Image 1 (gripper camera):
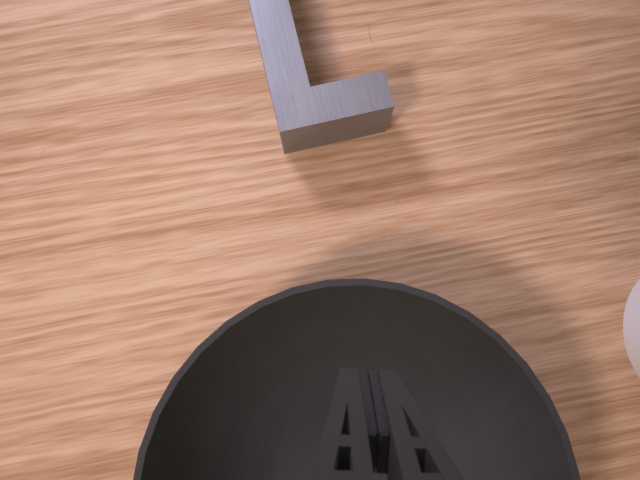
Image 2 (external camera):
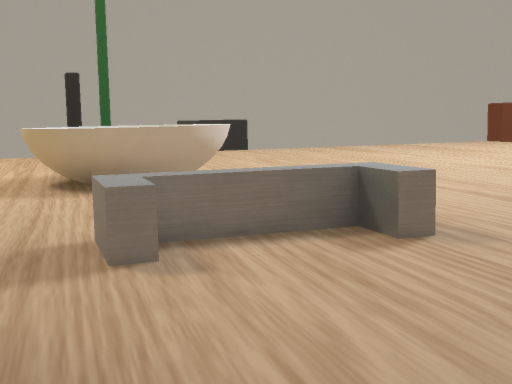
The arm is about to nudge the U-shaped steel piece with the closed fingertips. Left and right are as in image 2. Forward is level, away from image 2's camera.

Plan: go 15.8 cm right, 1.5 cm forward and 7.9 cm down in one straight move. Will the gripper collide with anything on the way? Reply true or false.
false
